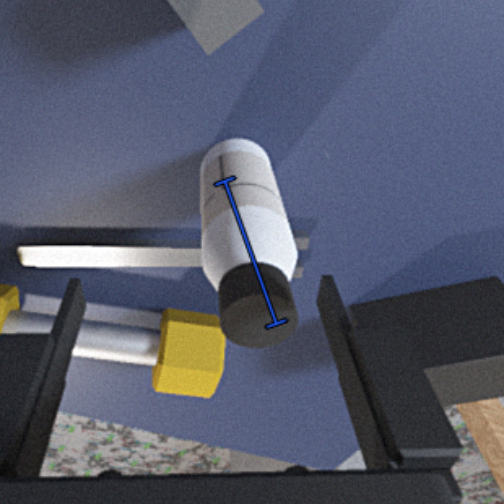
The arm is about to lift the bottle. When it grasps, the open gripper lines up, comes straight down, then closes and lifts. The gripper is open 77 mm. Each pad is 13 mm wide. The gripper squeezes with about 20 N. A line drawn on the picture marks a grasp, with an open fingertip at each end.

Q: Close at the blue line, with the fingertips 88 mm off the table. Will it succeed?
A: Yes.
